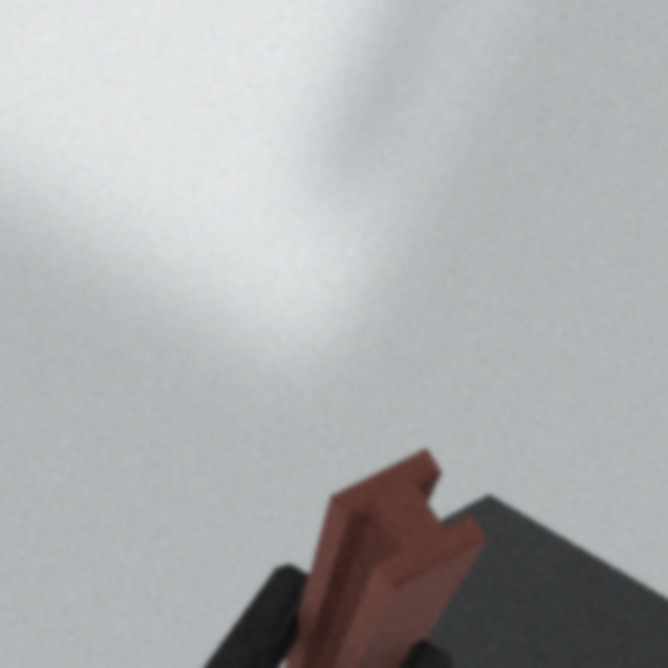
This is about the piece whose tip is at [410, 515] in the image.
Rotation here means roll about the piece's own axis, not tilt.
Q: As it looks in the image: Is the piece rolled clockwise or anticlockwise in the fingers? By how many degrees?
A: Clockwise, 26.5°
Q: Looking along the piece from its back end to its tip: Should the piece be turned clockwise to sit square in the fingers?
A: Yes
